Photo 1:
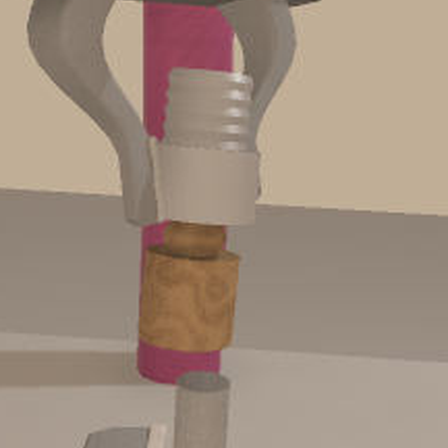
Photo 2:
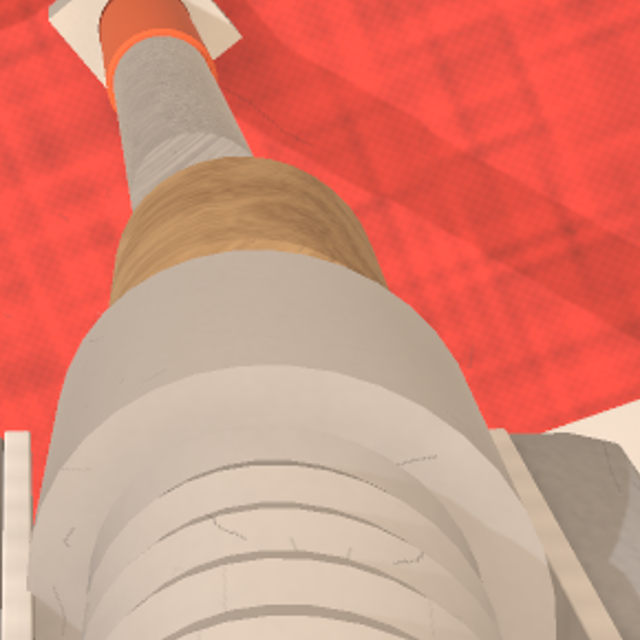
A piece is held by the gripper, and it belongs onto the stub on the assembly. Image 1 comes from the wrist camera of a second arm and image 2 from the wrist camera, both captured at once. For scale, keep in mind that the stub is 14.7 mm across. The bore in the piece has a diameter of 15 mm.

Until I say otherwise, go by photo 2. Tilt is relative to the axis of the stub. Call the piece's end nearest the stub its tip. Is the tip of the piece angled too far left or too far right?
Too far right
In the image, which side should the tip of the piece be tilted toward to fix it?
Left
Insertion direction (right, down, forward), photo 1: [-0.05, 1.00, 0.08]
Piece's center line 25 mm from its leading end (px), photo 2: (257, 397)
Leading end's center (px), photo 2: (243, 279)
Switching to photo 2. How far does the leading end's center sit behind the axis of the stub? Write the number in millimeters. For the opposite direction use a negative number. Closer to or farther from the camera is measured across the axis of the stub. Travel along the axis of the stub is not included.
+5
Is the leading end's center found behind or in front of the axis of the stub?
Behind
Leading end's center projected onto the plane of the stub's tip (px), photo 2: (229, 239)
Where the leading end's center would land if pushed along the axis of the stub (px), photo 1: (182, 380)
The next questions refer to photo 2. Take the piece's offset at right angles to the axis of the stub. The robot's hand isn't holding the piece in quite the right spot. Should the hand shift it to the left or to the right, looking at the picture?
It should shift it to the left.
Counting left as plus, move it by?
2 mm
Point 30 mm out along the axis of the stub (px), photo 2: (233, 307)
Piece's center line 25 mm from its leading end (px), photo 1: (194, 246)
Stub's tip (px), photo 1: (203, 381)
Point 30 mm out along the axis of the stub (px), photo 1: (208, 273)
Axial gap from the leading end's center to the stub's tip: 12 mm
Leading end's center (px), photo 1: (184, 338)
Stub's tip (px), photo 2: (198, 198)
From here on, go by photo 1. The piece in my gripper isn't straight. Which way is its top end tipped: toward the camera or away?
Away from the camera.
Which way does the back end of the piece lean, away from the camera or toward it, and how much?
Away from the camera, 4 degrees.
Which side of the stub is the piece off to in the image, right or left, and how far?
Left, 6 mm
